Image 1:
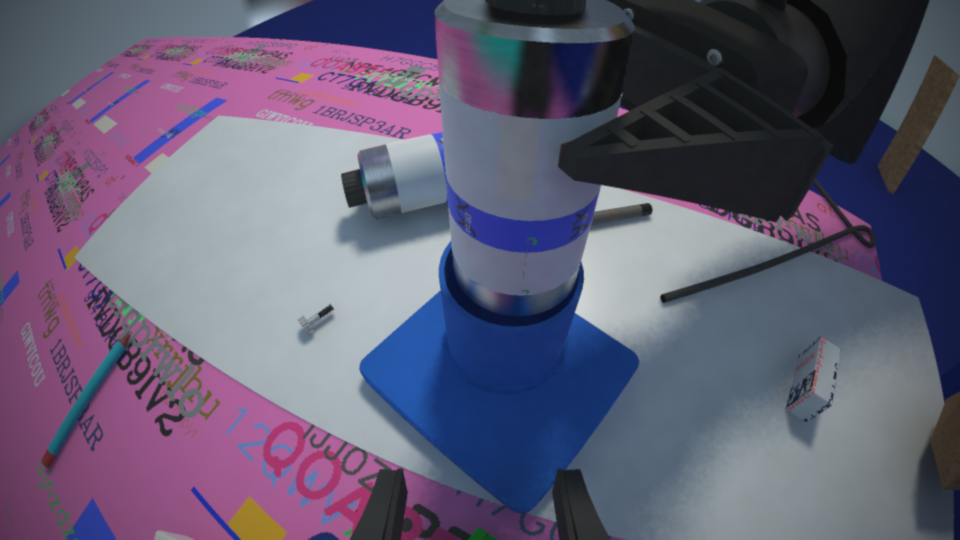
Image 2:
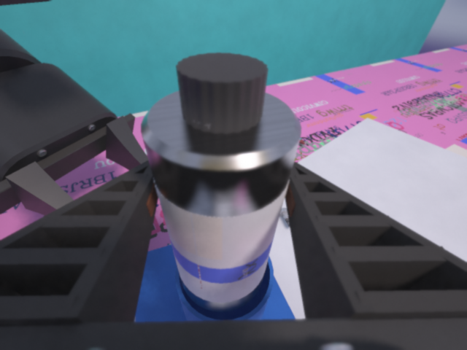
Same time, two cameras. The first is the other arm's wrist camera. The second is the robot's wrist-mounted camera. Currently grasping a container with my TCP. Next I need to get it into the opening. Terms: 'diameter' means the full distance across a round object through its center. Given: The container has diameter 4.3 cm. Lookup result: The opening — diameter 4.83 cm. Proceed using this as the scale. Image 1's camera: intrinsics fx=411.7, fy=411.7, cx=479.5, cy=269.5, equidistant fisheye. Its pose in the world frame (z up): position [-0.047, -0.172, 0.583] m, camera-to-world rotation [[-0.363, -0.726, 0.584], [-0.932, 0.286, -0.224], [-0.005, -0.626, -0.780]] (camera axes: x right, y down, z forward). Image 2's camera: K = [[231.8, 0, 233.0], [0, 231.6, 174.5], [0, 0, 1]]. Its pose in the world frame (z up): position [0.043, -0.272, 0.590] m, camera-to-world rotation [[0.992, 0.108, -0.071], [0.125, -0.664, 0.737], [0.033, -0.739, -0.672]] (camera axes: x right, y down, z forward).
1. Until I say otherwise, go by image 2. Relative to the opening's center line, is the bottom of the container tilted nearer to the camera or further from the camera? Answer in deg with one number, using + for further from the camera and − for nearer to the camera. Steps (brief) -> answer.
Bottom at (222, 268)
50 mm back along its center line: (222, 207)
If it were straight, that would be at (222, 207)
The difference has a component of 0.2 px further from the camera
At about 2.02 px/mm, that's 0.2 / 2.02 = 0.1 mm
Its top leans asin(0.1 / 50) = 0° that way
Final answer: 0
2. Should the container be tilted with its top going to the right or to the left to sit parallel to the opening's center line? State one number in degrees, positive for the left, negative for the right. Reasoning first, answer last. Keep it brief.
Bottom at (222, 268)
50 mm back along its center line: (222, 207)
If it were straight, that would be at (222, 207)
The difference has a component of 0.0 px to the left
At about 2.61 px/mm, that's 0.0 / 2.61 = 0.0 mm
Its top leans asin(0.0 / 50) = 0° that way
Final answer: 0
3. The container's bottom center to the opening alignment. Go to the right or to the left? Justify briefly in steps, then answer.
Bottom at (222, 268), opening at (224, 269)
Gap along the axis ≈ 1.8 mm
Pushed straight in, it lands at (222, 269)
Its miss has a component of 2.6 px to the left
Scale that way ≈ 1.87 px/mm
Offset = 2.6 / 1.87 = 1.4 mm
Final answer: right
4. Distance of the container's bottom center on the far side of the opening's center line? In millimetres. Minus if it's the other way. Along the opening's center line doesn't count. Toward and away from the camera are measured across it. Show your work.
Image 2: bottom at (222, 268), opening at (224, 269)
Image 1: bottom at (515, 267), opening at (511, 268)
Let g be the gap along the axis, d the offset away from image 2's camera, and s the offset to the right in image 2
s ≈ -1.4 mm
In image 2 it looks 0.4 mm out along the axis: 0.43 g + 0.9 d + 0.01 s = 0.4
In image 1 it looks 0.5 mm out along the axis: 0.63 g - 0.46 d + 0.62 s = 0.5
Solving: g = 1.9 mm, d = -0.4 mm
Final answer: -0.4
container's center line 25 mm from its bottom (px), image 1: (520, 215)
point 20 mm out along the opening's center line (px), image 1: (515, 228)
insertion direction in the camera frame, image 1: [0.00, 0.63, 0.78]
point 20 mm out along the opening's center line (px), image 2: (225, 249)
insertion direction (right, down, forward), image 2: [-0.03, 0.74, 0.67]
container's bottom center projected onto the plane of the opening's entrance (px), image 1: (515, 270)
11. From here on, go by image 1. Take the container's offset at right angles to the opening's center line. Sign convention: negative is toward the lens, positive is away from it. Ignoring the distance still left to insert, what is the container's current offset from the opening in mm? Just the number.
-0.9
